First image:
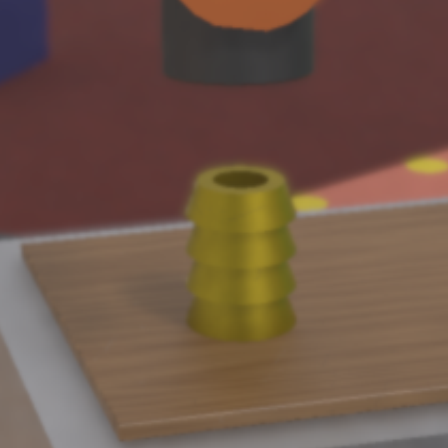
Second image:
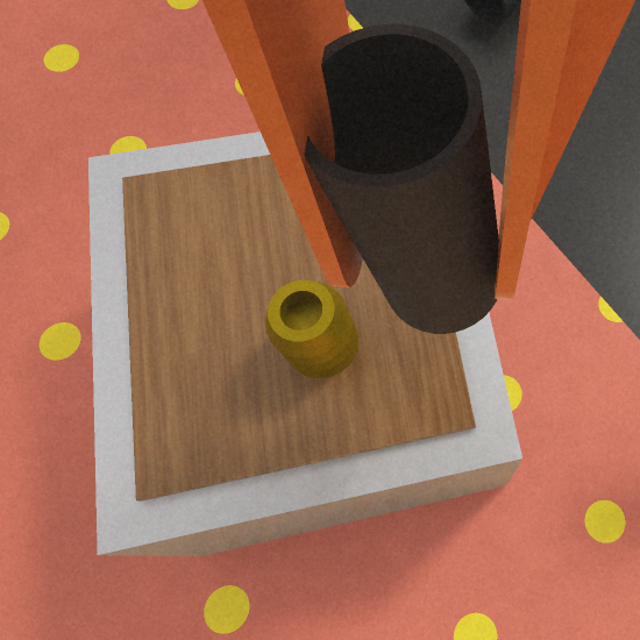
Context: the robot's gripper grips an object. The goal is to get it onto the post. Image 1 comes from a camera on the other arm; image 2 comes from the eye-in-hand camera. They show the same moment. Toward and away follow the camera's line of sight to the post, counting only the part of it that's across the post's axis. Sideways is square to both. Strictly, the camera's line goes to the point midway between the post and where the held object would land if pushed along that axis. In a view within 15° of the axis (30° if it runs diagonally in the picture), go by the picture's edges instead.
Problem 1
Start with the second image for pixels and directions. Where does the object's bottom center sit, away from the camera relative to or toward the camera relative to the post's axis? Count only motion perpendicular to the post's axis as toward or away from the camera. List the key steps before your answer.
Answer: The second image: bottom at (443, 277), post at (301, 310)
The first image: bottom at (238, 72), post at (240, 179)
Let g be the gap along the axis, d the offset away from the second image's camera, and s the offset to the right in the second image
s ≈ 22.9 mm
In the second image it looks -6.7 mm out along the axis: 0.39 g + 0.9 d - 0.21 s = -6.7
In the first image it looks 12.3 mm out along the axis: 0.95 g + 0.14 d - 0.29 s = 12.3
Solving: g = 21.6 mm, d = -11.5 mm
=> Toward
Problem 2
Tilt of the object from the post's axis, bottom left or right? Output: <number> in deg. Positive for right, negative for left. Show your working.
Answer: Bottom at (443, 277)
30 mm back along its center line: (409, 174)
If it were straight, that would be at (436, 173)
The difference has a component of 25.3 px left
At about 9.17 px/mm, that's 25.3 / 9.17 = 2.8 mm
Its tail end leans asin(2.8 / 30) = 5° that way, so its bottom points right
=> +5
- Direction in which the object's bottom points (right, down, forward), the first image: [0.02, 0.99, 0.15]
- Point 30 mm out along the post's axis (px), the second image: (253, 236)
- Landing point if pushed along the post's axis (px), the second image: (446, 323)
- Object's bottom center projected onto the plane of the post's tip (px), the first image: (238, 248)
